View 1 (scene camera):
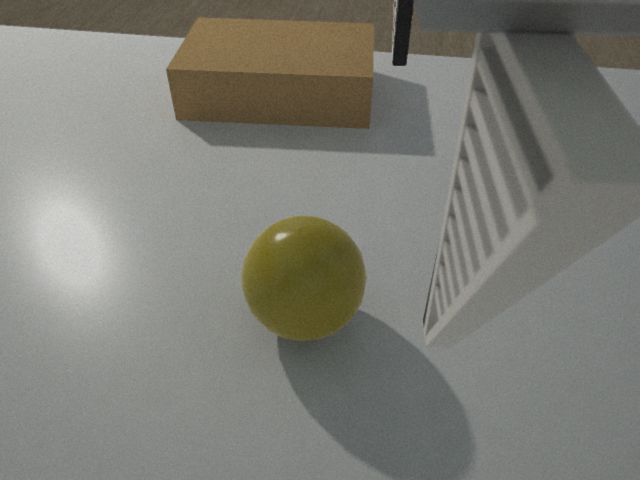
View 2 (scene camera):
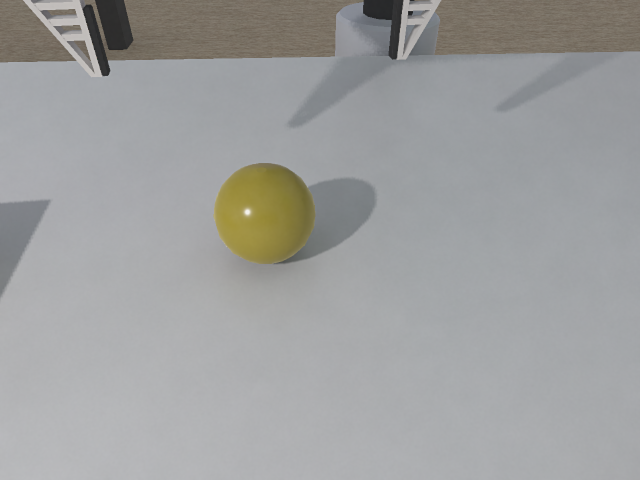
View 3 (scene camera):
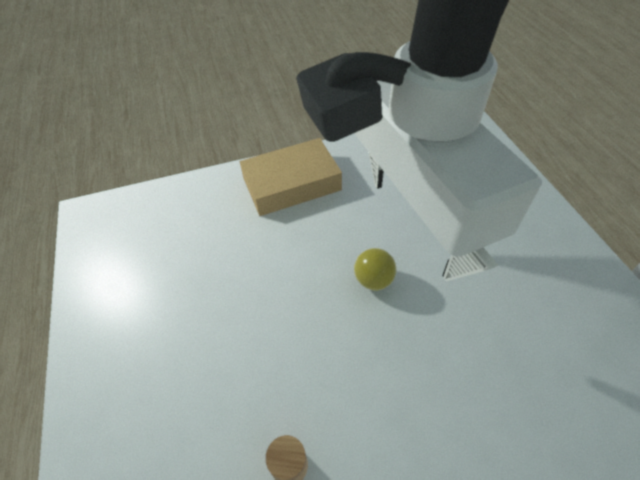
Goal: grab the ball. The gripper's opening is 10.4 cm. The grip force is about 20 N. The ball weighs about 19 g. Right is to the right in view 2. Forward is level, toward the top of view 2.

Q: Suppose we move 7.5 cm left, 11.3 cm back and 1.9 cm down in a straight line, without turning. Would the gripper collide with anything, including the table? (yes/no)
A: no
